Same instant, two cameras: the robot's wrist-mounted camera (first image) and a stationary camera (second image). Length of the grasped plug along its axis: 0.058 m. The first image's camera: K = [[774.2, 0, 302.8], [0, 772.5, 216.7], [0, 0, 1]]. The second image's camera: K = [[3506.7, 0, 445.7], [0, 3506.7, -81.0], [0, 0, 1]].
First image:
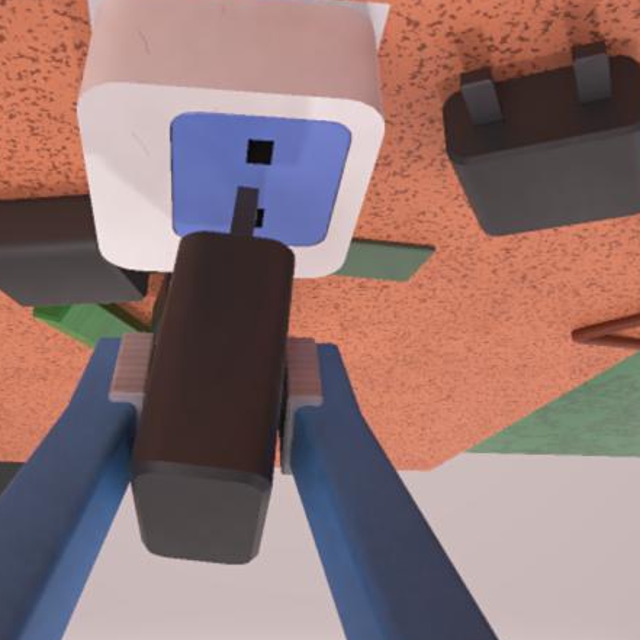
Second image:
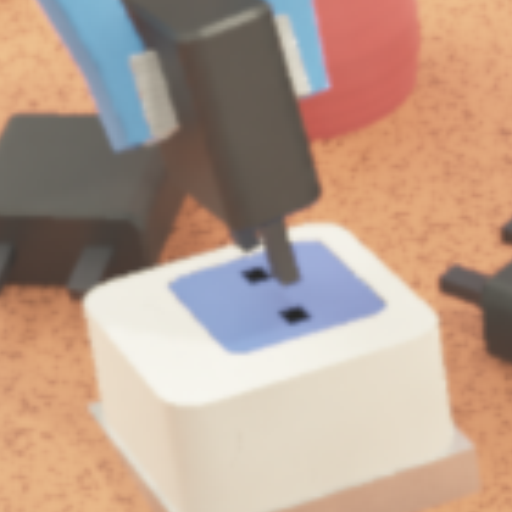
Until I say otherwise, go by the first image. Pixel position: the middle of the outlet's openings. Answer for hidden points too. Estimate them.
(255, 187)
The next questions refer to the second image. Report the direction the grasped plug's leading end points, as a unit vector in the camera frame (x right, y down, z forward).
[0.24, 0.92, 0.32]
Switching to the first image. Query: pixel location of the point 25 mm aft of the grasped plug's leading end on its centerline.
(228, 339)
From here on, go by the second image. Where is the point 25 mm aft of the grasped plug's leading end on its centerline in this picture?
(234, 149)
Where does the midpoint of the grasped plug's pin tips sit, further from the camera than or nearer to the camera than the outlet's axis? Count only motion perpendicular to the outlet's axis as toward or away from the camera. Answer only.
nearer
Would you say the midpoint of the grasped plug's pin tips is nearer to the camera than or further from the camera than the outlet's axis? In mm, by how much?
nearer, 3.8 mm
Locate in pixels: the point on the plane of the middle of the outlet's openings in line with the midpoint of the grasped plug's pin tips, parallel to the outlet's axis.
(273, 303)
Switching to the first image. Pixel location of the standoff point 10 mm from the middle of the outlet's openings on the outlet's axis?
(254, 227)
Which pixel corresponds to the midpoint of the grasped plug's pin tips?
(245, 231)
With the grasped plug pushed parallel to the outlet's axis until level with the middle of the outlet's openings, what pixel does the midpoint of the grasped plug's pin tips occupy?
(246, 196)
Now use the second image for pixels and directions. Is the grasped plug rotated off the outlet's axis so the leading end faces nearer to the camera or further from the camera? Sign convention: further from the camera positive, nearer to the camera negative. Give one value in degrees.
-1
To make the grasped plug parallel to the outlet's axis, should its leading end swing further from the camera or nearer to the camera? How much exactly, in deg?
further, 1°
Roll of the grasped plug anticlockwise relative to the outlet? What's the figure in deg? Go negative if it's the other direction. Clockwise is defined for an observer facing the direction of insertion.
1
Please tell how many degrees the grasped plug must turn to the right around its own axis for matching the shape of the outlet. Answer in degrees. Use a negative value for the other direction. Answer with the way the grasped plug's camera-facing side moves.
-1
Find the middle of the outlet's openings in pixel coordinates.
(275, 294)
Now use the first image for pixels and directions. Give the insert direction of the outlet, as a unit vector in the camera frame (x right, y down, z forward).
[-0.02, -0.81, 0.58]
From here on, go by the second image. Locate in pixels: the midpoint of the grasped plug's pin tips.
(267, 263)
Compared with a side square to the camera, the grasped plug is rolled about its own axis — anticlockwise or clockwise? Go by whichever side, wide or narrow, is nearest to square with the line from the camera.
anticlockwise
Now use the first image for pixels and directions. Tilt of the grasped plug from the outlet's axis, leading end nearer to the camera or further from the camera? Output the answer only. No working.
further
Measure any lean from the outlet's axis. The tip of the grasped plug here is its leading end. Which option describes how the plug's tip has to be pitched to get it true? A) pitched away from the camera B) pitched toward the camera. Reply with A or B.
B
